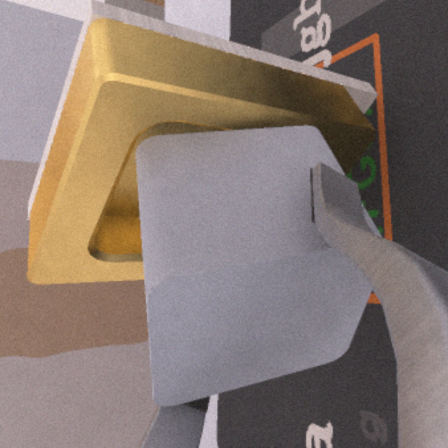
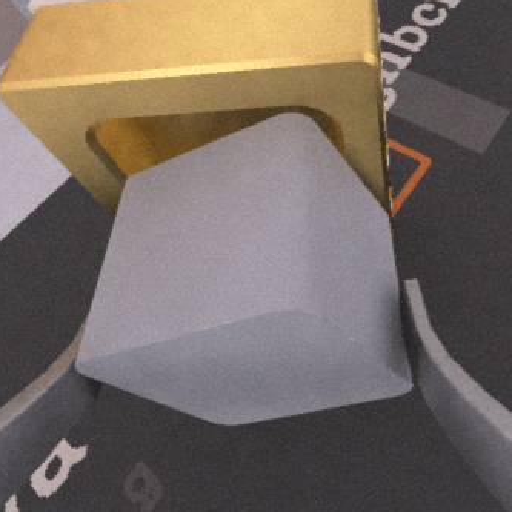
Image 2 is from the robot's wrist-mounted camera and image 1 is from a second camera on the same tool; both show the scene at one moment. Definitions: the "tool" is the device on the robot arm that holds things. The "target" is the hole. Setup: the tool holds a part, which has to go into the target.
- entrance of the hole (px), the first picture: (209, 203)
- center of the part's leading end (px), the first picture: (230, 198)
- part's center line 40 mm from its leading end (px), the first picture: (259, 299)
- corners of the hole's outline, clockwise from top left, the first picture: (148, 120), (324, 149), (248, 256), (87, 259)
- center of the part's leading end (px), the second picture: (263, 203)
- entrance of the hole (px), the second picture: (235, 186)
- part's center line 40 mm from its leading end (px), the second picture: (256, 340)
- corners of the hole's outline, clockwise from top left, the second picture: (79, 126), (329, 107), (355, 231), (172, 238)
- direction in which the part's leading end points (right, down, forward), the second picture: [-0.03, -0.74, 0.67]
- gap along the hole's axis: 4.5 mm
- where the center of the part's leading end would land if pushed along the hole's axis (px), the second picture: (265, 190)
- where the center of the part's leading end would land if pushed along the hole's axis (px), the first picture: (227, 188)
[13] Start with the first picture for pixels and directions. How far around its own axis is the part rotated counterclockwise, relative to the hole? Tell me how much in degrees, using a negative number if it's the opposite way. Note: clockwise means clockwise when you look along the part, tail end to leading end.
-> 20
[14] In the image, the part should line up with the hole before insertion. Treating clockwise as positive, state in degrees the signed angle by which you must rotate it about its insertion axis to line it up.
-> +20°
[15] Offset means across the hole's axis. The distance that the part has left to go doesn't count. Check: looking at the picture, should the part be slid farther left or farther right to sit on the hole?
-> Farther left
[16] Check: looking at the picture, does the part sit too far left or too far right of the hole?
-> Too far right
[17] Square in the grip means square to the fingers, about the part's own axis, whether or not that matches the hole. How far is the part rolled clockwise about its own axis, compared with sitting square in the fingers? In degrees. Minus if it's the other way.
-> -26
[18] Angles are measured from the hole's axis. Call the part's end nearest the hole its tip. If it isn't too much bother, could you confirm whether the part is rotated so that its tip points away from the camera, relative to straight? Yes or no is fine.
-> Yes
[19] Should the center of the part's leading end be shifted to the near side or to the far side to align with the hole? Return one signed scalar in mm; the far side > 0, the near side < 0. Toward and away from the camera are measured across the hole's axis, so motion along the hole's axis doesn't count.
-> 4.8
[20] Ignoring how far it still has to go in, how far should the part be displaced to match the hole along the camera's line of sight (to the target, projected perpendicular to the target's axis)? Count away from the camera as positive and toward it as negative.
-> +4.8 mm
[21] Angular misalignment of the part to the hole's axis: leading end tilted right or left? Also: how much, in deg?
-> right, 2°
